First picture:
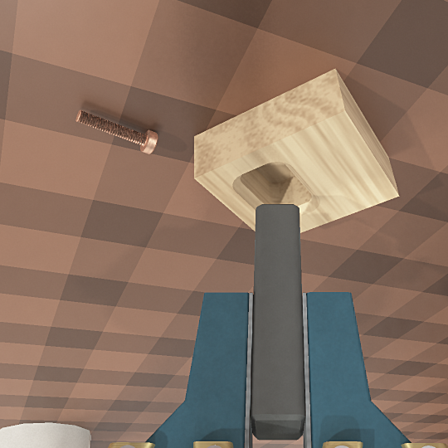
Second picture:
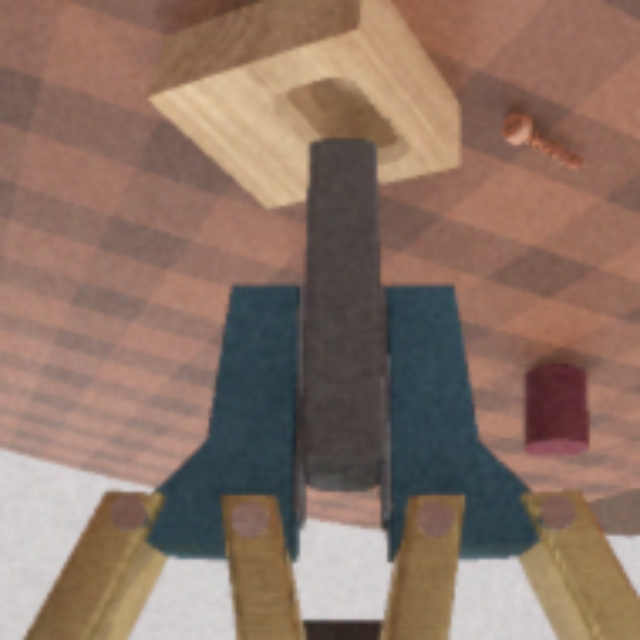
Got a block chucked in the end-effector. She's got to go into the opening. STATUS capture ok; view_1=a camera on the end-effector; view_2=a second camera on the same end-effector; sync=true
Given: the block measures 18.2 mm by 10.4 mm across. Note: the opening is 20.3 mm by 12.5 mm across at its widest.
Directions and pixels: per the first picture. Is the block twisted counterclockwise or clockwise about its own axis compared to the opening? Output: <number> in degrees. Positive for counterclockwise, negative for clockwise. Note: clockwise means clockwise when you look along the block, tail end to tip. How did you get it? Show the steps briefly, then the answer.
Across its tip, its midline runs from (260, 223) to (295, 223)
Matched to the opening, that would run from (262, 227) to (293, 218)
So it's rolled about 29° clockwise
Answer: -29

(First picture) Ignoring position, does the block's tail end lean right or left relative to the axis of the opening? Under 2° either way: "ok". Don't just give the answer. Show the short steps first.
Tip at (277, 223)
30 mm back along its center line: (277, 338)
If it were straight, that would be at (290, 337)
The difference has a component of 12.5 px left
At about 4.6 px/mm, that's 12.5 / 4.6 = 2.7 mm
Its tail end leans asin(2.7 / 30) = 5° that way, so its tip points right
Answer: left

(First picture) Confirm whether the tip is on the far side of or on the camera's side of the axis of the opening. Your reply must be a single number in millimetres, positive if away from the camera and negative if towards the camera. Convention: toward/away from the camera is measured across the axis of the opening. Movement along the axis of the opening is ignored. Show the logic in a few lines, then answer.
The first picture: tip at (277, 223), opening at (277, 194)
The second picture: tip at (342, 169), opening at (342, 127)
Let g be the gap along the axis, d the offset away from the first picture's camera, and s the offset to the right in the first picture
s ≈ -0.9 mm
In the first picture it looks 7.1 mm out along the axis: 0.8 g + 0.6 d = 7.1
In the second picture it looks 6.7 mm out along the axis: 0.8 g - 0.59 d + 0.08 s = 6.7
Solving: g = 8.7 mm, d = 0.3 mm
Answer: +0.3
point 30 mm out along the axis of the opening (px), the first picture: (290, 299)
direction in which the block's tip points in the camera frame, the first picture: [0.00, -0.82, 0.57]
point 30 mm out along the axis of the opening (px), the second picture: (324, 291)
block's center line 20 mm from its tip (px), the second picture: (342, 282)
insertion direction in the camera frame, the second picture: [0.09, -0.83, 0.55]
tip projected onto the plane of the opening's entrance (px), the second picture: (347, 126)
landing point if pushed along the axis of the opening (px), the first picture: (274, 195)
